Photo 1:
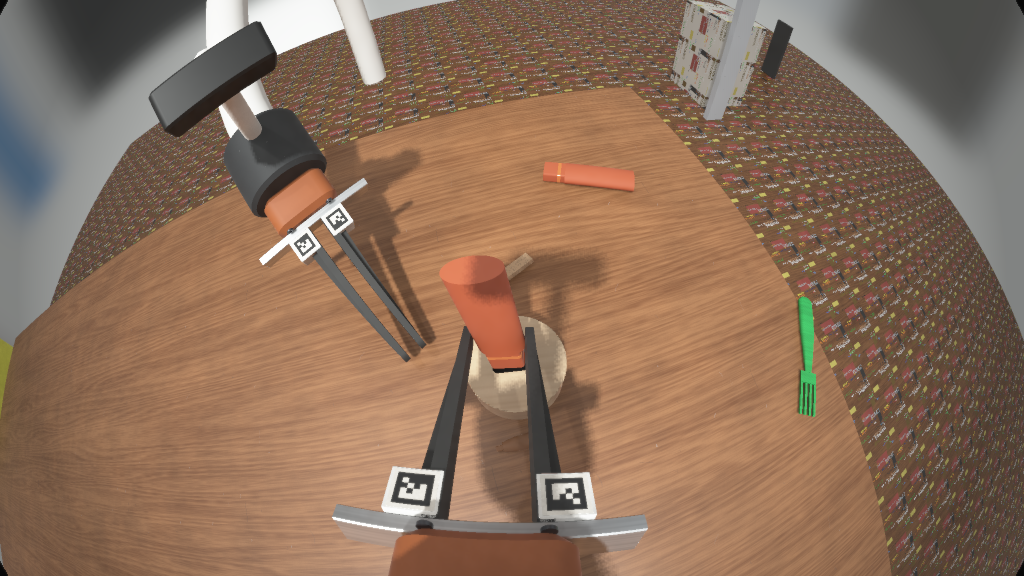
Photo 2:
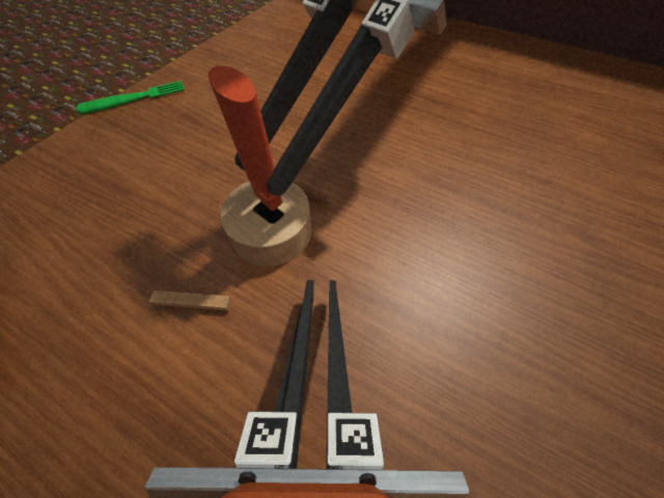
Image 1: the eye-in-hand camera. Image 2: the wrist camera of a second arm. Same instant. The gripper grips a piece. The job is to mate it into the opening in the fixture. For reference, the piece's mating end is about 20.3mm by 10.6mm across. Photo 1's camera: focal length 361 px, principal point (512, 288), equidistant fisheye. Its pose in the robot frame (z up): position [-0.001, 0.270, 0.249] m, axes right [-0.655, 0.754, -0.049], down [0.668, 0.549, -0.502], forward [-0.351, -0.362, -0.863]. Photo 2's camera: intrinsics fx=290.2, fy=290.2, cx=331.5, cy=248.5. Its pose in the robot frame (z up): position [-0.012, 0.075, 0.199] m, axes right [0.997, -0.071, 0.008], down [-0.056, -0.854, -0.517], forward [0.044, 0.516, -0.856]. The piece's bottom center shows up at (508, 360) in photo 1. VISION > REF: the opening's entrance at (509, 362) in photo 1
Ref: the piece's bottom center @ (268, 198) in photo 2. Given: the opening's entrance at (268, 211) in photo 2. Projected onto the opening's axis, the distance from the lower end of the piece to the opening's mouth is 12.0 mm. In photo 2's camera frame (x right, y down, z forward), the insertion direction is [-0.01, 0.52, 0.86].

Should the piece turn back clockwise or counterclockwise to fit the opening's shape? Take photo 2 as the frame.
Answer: counterclockwise
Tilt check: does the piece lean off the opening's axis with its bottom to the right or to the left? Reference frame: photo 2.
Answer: right
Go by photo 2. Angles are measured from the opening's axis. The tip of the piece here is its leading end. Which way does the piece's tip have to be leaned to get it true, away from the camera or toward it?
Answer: Toward
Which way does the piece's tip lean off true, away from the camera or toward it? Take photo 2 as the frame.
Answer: Away
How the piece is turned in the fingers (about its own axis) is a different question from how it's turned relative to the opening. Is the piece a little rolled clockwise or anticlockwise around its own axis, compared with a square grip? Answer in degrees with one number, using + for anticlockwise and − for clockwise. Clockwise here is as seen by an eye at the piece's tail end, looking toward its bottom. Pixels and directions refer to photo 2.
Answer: -1
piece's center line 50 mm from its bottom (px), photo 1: (491, 319)
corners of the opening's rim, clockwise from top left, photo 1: (491, 354), (526, 350), (529, 369), (492, 373)
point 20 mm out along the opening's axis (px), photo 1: (508, 351)
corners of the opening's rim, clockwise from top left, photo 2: (250, 209), (264, 198), (286, 214), (272, 225)
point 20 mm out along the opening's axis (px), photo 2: (263, 193)
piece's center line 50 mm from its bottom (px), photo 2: (252, 148)
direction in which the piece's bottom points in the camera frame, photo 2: [-0.02, 0.39, 0.92]
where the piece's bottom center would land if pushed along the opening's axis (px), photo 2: (271, 209)
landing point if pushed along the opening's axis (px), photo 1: (509, 366)
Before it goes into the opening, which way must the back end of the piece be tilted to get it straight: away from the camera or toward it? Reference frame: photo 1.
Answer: The back end must be tilted 6° toward the camera.
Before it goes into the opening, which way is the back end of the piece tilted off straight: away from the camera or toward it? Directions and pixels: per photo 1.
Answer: The back end is tilted 6° away from the camera.
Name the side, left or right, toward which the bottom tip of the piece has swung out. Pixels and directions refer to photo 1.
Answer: right
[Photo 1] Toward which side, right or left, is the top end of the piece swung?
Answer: left
